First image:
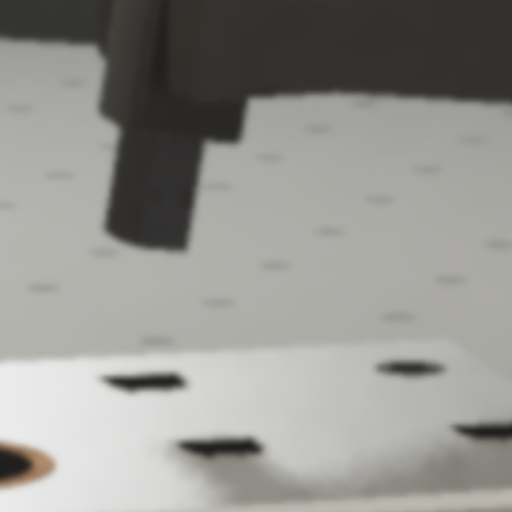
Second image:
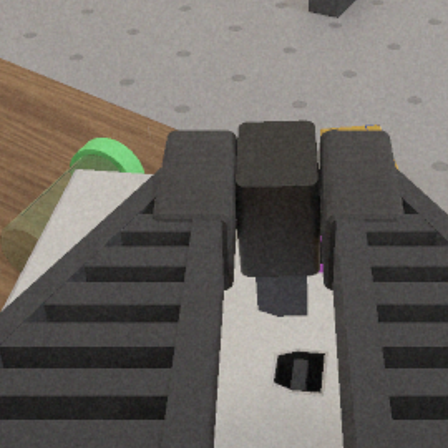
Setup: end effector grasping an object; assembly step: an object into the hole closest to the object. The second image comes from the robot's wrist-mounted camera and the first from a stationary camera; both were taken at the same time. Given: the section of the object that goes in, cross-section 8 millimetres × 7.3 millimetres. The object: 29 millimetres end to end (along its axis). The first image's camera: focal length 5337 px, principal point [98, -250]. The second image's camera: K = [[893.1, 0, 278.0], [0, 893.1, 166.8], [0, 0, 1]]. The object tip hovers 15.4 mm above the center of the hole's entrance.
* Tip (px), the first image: [149, 243]
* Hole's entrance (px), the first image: [147, 382]
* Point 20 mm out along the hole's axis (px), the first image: [148, 194]
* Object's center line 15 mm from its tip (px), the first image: [173, 102]
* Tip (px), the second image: [282, 295]
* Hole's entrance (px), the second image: [299, 370]
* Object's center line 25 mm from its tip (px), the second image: [277, 177]
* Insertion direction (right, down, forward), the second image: [0.00, 0.82, 0.57]
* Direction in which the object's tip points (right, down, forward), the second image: [0.03, 0.72, 0.69]
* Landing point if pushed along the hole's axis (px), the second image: [282, 366]
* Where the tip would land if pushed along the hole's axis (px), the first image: [148, 389]
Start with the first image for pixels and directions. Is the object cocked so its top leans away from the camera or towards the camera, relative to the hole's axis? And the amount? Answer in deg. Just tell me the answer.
Away, 2°
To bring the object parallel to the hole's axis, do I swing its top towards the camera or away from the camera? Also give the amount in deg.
Towards, 2°
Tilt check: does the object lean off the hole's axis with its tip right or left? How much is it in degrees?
Left, 9°
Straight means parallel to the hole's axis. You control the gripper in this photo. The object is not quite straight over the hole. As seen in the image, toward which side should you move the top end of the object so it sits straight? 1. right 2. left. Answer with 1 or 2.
2
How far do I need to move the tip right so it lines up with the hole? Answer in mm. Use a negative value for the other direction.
-0.2
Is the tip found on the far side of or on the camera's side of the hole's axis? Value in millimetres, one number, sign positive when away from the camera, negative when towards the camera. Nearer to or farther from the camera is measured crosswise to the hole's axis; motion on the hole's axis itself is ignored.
-2.8
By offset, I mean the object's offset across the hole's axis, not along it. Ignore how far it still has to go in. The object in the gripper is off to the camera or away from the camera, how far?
To the camera, 2.8 mm.
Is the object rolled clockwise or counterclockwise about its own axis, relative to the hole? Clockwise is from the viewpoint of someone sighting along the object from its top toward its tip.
Counterclockwise
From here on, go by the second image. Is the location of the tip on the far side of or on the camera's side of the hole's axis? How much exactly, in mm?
Far side, 0.8 mm
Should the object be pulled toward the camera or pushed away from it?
pulled
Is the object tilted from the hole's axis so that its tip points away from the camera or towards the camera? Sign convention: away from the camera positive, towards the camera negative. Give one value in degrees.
9
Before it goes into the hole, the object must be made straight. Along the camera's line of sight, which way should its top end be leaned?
Away from the camera
